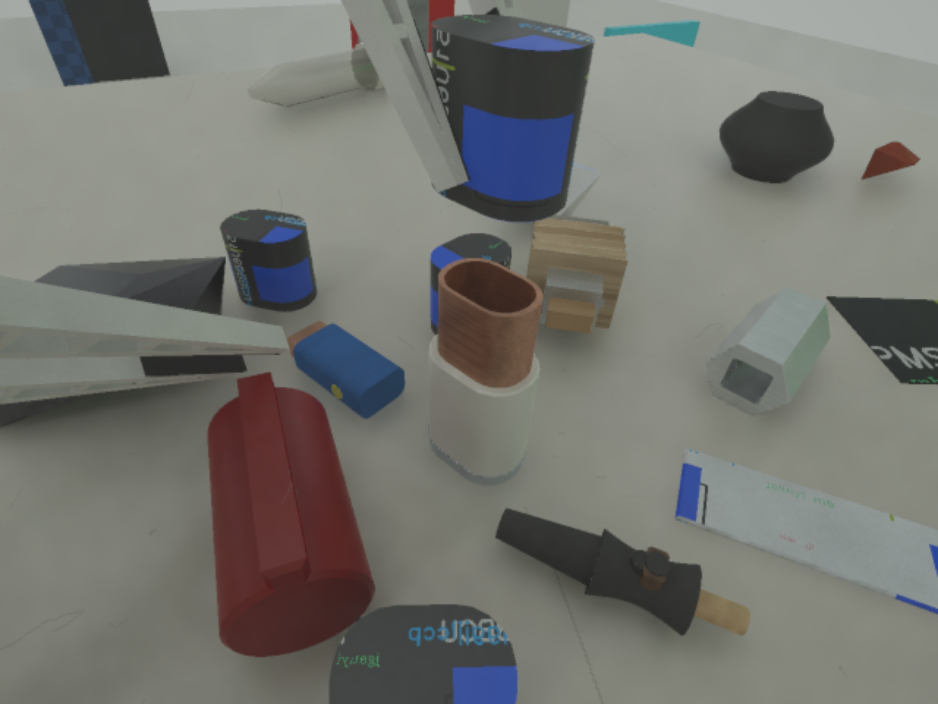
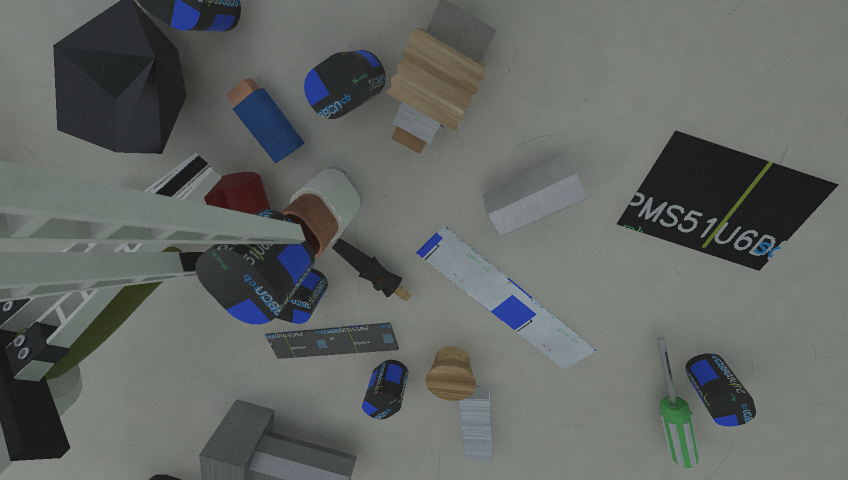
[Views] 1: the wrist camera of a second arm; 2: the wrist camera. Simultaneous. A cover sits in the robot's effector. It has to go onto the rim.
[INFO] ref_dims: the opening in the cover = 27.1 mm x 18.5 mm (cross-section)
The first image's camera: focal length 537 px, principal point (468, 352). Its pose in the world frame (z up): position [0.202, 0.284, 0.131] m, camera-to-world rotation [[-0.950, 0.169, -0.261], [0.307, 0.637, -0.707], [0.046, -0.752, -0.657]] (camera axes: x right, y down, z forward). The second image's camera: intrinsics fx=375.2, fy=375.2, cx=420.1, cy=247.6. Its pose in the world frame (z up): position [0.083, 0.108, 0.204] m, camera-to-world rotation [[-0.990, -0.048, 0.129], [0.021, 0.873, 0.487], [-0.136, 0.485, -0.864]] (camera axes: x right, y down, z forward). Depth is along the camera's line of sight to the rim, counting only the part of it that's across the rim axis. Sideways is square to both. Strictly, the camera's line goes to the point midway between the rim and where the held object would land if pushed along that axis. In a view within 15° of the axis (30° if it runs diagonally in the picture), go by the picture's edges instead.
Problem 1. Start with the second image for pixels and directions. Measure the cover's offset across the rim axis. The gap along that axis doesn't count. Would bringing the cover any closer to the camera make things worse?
Yes
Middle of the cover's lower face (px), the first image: (497, 190)
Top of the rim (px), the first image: (489, 285)
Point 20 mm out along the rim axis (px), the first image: (496, 206)
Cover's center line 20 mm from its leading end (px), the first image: (505, 94)
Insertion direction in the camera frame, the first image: [-0.05, 0.75, 0.66]
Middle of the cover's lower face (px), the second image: (281, 244)
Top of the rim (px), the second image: (298, 236)
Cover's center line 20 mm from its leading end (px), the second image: (255, 270)
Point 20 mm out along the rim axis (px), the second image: (278, 258)
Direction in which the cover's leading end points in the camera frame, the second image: [0.14, -0.49, 0.86]
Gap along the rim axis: 20.0 mm
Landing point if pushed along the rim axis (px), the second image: (301, 223)
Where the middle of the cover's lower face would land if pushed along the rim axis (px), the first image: (491, 268)

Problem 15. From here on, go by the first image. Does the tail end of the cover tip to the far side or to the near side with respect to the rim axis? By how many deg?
0°
